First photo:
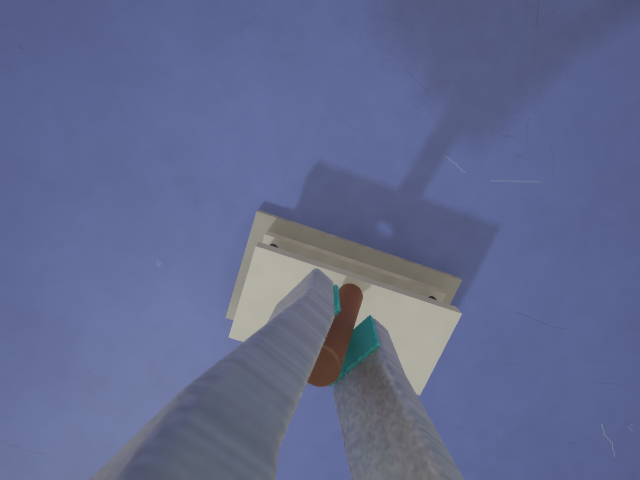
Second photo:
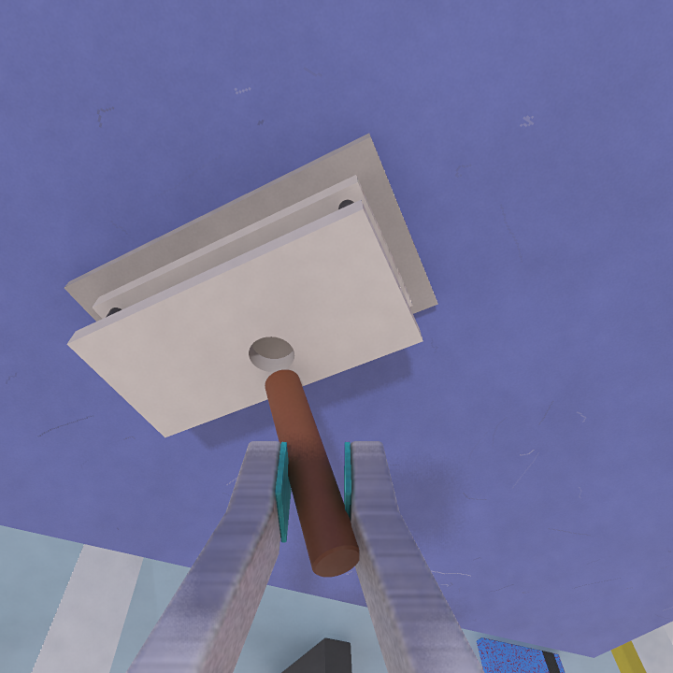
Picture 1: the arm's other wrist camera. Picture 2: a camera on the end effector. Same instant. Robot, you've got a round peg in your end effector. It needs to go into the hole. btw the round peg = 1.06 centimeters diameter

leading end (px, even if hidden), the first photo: (350, 295)
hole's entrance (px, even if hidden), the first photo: (340, 309)
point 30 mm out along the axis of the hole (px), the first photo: (343, 352)
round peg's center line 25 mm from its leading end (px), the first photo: (340, 316)
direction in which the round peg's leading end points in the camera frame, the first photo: [0.21, -0.10, 0.97]
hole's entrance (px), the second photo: (271, 354)
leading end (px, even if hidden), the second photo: (282, 382)
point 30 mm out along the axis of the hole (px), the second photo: (262, 433)
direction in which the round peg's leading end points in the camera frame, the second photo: [-0.29, -0.56, 0.78]
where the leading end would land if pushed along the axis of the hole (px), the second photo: (282, 375)
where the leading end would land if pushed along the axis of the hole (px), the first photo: (349, 292)
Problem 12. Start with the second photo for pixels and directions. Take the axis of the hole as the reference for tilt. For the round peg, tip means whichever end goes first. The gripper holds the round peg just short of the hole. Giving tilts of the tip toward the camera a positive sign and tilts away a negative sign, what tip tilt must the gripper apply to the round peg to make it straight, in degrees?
+3°
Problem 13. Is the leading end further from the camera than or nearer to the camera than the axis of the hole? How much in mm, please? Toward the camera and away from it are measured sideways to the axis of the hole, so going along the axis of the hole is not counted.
7.7 mm further
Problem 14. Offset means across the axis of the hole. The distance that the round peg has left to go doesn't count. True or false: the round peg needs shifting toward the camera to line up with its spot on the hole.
True
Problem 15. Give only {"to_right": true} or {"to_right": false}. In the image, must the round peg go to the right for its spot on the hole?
{"to_right": false}
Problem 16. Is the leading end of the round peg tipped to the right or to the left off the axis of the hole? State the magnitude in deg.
14 deg left
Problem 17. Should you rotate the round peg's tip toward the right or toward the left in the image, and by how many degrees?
Toward the right, 14°
